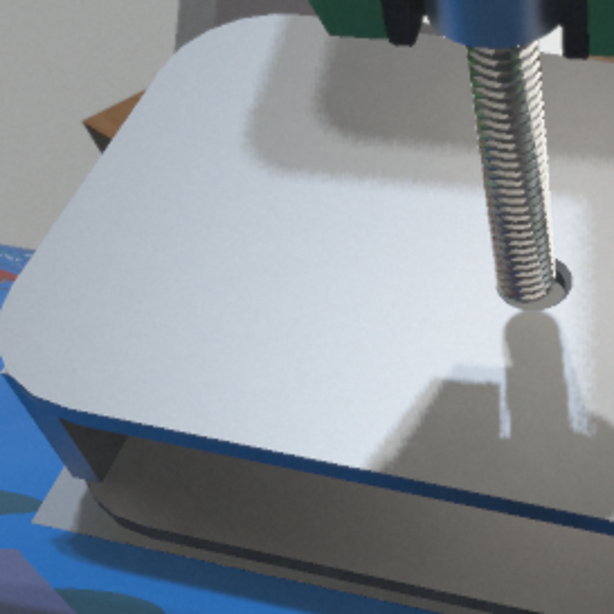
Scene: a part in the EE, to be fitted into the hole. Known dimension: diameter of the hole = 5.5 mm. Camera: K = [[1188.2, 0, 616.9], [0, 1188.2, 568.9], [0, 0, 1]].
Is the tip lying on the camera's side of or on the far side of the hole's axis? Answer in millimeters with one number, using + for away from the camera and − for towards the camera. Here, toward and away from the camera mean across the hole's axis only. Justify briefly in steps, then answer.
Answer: Tip at x=525, y=282, hole at x=534, y=282
Gap along the axis ≈ 3.5 mm
Pushed straight in, it lands at x=528, y=312
Its miss has a component of 30.0 px towards the camera
Scale that way ≈ 8.62 px/mm
Offset = 30.0 / 8.62 = 3.5 mm
Final answer: -3.5

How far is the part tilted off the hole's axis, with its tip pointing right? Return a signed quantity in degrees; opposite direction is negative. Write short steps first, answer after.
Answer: Tip at x=525, y=282
20 mm back along its center line: x=505, y=72
If it were straight, that would be at x=505, y=72
The difference has a component of 0.0 px right
At about 14.68 px/mm, that's 0.0 / 14.68 = 0.0 mm
Its back end leans asin(0.0 / 20) = 0° that way
Final answer: 0

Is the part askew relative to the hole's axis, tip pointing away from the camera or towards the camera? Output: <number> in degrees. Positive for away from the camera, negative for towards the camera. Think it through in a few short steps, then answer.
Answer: Tip at x=525, y=282
20 mm back along its center line: x=505, y=72
If it were straight, that would be at x=505, y=72
The difference has a component of 0.0 px away from the camera
At about 9.46 px/mm, that's 0.0 / 9.46 = 0.0 mm
Its back end leans asin(0.0 / 20) = 0° that way
Final answer: 0
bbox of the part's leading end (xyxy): [497, 261, 554, 304]
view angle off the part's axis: 44 degrees
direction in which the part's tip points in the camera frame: [0.01, 0.51, 0.86]
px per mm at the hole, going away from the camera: 8.5
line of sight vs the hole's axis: 44 degrees
